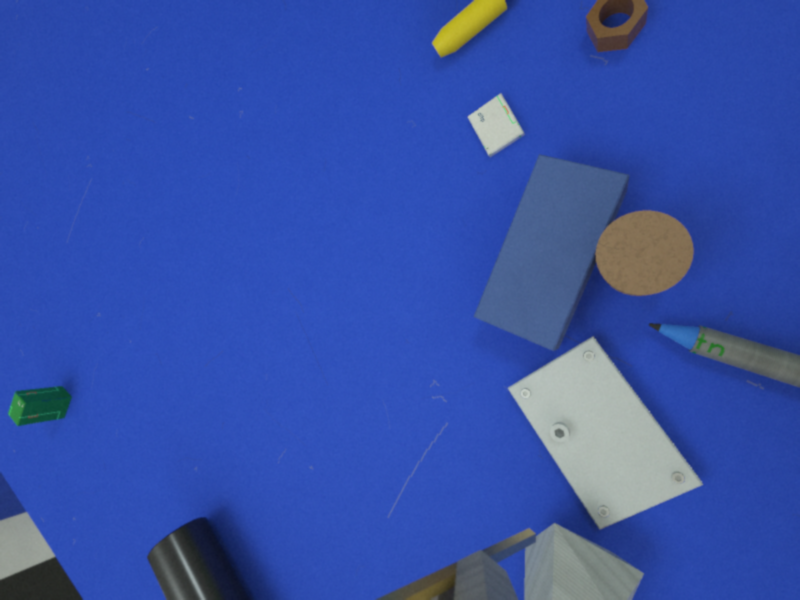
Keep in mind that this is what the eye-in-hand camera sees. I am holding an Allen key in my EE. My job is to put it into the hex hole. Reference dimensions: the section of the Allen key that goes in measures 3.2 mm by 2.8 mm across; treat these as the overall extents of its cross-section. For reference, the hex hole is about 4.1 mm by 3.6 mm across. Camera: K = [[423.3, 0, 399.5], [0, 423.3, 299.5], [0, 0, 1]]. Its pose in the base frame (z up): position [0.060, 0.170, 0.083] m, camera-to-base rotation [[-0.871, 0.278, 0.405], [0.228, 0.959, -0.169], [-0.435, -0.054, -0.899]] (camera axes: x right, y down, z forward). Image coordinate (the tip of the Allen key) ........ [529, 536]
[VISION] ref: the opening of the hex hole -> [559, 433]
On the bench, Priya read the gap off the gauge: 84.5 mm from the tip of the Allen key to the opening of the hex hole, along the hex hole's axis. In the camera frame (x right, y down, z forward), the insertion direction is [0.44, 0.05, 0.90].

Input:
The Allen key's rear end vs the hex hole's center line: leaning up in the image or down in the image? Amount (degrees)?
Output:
10 degrees up

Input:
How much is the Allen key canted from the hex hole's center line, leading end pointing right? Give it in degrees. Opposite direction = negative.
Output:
+13

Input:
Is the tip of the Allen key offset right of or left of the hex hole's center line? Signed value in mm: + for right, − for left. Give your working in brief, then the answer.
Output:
Leading end at [529, 536], hex hole at [559, 433]
Gap along the axis ≈ 84.5 mm
Pushed straight in, it lands at [564, 440]
Its miss has a component of 4.7 px right
Scale that way ≈ 2.72 px/mm
Offset = 4.7 / 2.72 = 1.7 mm
So: +1.7

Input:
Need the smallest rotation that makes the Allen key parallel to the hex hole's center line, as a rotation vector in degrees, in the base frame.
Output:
[-13, -10, 0]

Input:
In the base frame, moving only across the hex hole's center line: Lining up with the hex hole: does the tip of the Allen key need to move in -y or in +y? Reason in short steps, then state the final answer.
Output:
Move right ≈ -1.7 mm, along [-0.97, 0.25, 0.00]
Move down in the image ≈ -2.5 mm, along [0.25, 0.97, 0.00]
y: -1.7 × 0.25 + -2.5 × 0.97 = -2.8 mm
So: -y

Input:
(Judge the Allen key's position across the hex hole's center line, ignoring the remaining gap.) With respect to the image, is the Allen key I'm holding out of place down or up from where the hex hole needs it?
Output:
down

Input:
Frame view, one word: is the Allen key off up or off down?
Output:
down

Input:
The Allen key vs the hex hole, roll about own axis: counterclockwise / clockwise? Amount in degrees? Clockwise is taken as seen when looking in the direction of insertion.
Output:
Hard to tell from this view: probably between 14 degrees clockwise and 14 degrees counterclockwise. A closer look or another angle would help.

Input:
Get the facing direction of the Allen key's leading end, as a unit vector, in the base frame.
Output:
[-0.18, 0.23, -0.96]

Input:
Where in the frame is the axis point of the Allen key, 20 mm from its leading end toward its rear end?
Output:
[485, 558]

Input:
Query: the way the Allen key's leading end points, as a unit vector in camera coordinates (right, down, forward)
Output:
[0.62, 0.22, 0.75]
